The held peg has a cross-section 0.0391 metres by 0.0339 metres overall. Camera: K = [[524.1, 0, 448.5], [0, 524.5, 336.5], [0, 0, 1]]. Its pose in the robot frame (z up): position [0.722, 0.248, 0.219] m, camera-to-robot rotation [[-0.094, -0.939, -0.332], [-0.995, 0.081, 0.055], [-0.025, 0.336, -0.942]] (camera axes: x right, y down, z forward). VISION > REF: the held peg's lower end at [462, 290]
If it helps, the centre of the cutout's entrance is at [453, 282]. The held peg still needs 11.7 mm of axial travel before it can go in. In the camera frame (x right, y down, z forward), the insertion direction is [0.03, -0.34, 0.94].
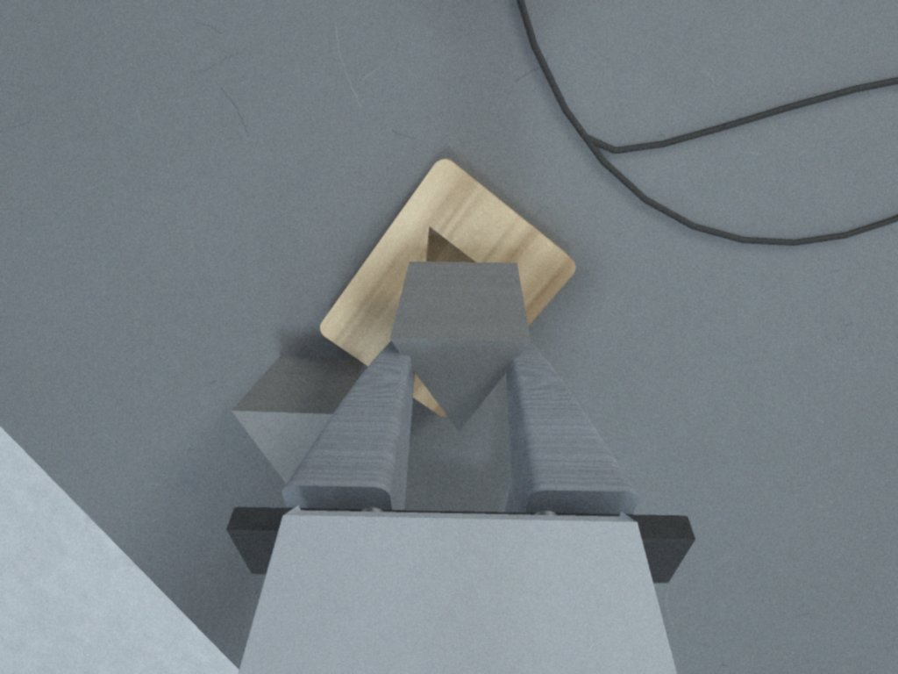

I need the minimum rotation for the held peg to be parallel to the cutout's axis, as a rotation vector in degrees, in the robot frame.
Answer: [2, 12, 0]
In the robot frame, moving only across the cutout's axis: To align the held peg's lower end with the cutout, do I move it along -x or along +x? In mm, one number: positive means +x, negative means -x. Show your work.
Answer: Move right ≈ -3.9 mm, along [-0.09, -1.00, 0.00]
Move toward the bottom of the picture ≈ -0.1 mm, along [-1.00, 0.09, 0.00]
x: -3.9 × -0.09 + -0.1 × -1.0 = 0.5 mm
Answer: +0.5
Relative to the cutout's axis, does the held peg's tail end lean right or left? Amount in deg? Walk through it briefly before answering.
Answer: Leading end at [462, 290]
50 mm back along its center line: [459, 367]
If it were straight, that would be at [462, 334]
The difference has a component of 2.5 px left
At about 3.46 px/mm, that's 2.5 / 3.46 = 0.7 mm
Its tail end leans asin(0.7 / 50) = 1° that way, so its leading end points right
Answer: left, 1°
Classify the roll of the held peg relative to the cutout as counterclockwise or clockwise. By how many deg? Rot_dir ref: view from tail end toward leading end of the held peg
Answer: counterclockwise, 37°
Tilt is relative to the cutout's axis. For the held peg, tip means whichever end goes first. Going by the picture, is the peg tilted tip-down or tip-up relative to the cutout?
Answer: tip-up
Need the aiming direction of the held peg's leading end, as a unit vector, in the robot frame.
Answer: [0.21, -0.03, -0.98]
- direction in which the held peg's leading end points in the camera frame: [0.04, -0.53, 0.85]
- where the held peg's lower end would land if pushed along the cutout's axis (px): [462, 282]
